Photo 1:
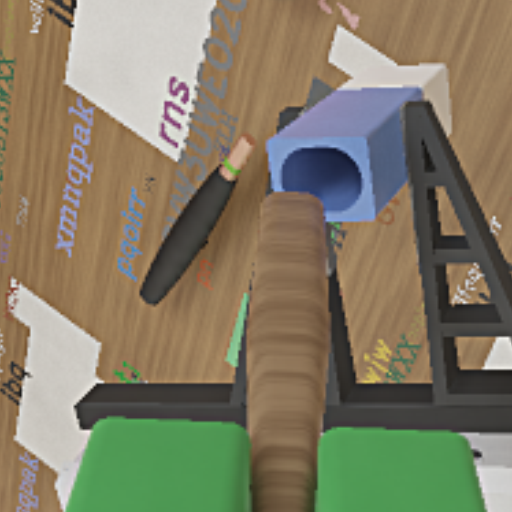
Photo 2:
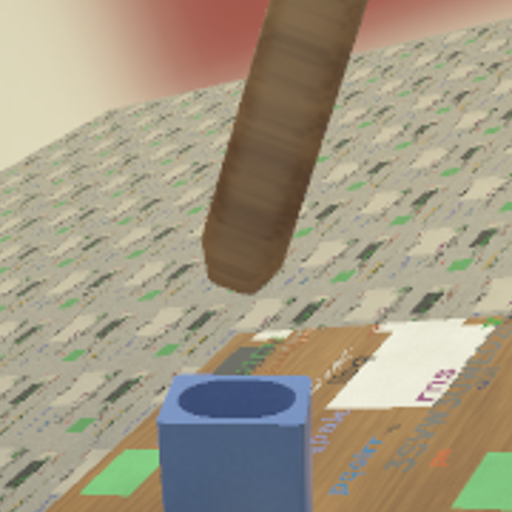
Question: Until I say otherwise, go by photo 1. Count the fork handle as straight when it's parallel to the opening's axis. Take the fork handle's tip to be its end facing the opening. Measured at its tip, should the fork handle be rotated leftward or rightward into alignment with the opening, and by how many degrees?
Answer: Rightward, 18°
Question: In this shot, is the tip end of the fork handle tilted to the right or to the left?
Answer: It's tilted to the left.
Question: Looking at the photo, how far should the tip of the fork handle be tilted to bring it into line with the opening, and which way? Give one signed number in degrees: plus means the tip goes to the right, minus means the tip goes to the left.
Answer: 18°
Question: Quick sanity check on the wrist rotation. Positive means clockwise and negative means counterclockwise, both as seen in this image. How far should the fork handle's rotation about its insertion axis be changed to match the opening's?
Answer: -10°
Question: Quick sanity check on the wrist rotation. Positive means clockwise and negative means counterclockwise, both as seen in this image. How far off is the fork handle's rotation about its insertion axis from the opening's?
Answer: 10°
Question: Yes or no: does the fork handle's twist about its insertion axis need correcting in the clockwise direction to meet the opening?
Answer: No
